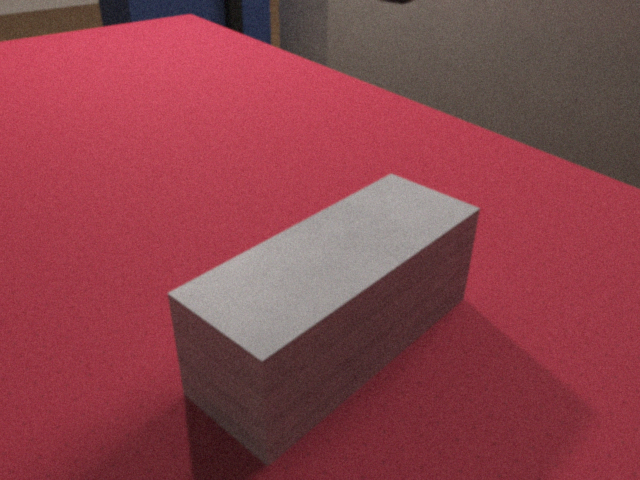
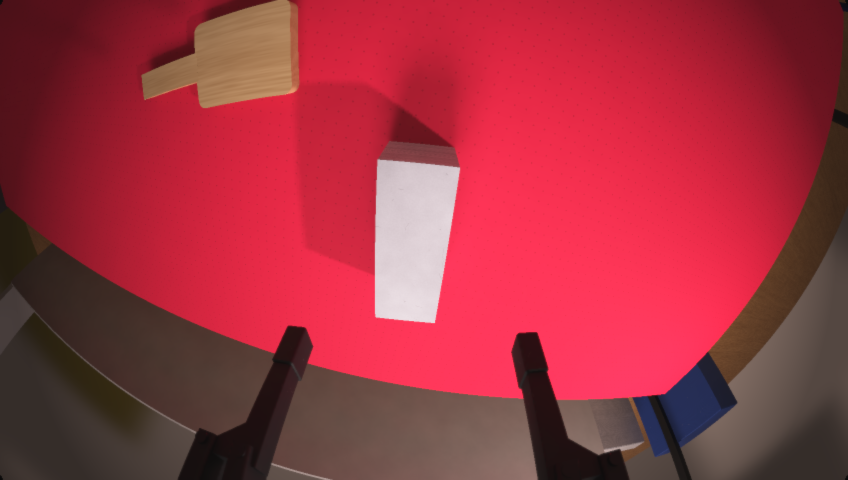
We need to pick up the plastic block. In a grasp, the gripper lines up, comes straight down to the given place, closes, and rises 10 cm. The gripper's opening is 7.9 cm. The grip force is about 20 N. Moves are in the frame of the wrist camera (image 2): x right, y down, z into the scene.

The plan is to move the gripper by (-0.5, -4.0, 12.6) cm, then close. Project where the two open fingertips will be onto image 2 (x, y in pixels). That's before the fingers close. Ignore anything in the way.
(360, 238) and (460, 238)

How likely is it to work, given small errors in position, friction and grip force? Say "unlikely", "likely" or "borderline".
likely

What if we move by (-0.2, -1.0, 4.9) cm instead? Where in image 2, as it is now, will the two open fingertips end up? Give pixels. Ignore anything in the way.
(337, 291) and (484, 294)

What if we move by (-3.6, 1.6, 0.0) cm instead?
(241, 363) and (418, 384)

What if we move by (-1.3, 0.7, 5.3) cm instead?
(323, 320) and (462, 325)

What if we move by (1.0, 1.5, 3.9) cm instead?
(357, 342) and (509, 344)

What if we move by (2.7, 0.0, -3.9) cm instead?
(353, 388) and (631, 373)

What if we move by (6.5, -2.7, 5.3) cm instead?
(460, 260) and (590, 259)

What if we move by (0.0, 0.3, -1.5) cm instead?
(296, 357) and (525, 364)

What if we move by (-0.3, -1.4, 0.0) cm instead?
(302, 301) and (508, 306)
